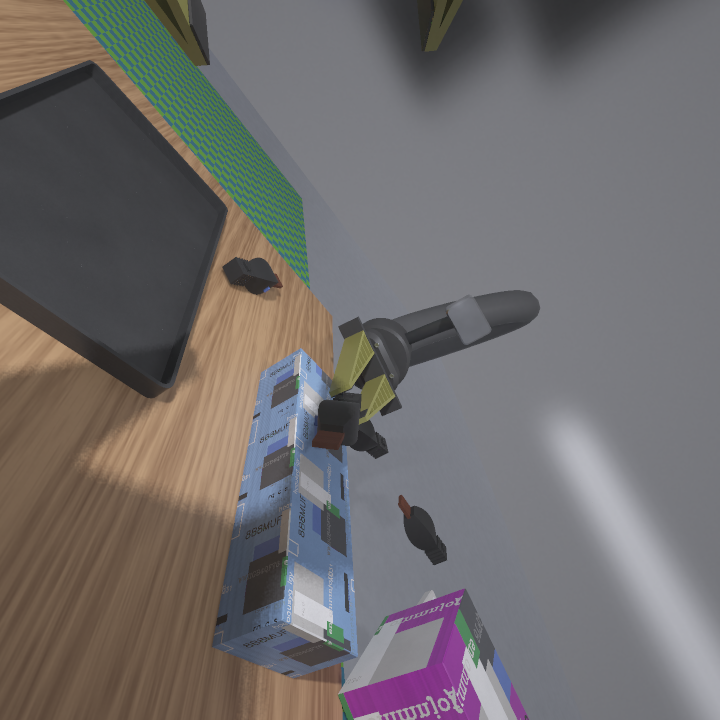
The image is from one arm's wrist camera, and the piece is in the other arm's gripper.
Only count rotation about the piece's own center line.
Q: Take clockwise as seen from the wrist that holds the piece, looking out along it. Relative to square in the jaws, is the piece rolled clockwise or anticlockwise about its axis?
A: Anticlockwise
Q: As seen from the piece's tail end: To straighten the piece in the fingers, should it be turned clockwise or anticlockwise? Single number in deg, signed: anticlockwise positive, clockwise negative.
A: -30
